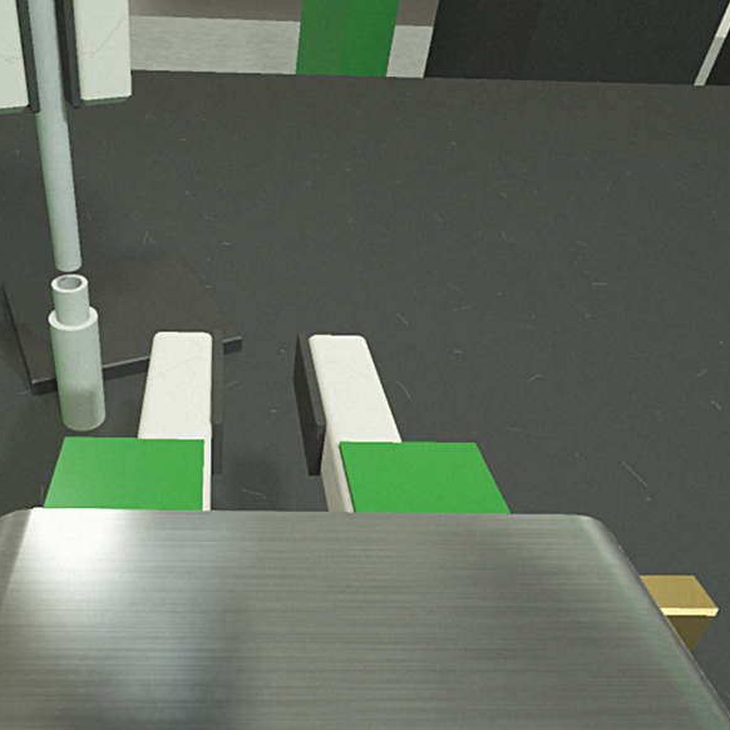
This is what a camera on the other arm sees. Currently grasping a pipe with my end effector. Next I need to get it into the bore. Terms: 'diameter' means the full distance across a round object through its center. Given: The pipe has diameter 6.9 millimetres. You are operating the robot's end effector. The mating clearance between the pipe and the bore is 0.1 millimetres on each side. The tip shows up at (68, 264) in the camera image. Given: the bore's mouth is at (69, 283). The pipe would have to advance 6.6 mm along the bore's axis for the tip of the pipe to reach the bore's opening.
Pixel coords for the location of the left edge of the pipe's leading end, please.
(55, 265)
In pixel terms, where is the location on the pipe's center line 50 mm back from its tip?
(46, 79)
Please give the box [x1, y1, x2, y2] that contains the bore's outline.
[56, 276, 82, 289]
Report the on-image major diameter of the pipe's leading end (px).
26 px
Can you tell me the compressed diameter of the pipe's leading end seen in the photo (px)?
14 px
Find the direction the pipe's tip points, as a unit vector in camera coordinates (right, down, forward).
[-0.07, 0.75, 0.66]
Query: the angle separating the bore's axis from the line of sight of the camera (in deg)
59 degrees
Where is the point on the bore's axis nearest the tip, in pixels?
(67, 262)
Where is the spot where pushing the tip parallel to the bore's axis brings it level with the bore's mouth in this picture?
(70, 285)
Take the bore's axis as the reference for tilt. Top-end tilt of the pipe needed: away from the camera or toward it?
The top end needs tilting 5° away from the camera.
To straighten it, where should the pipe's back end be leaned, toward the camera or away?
It should be leaned away from the camera.
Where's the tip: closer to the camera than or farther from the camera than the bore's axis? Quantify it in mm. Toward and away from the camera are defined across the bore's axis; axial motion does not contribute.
closer, 1 mm
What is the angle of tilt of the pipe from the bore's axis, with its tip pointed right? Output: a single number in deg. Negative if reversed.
0
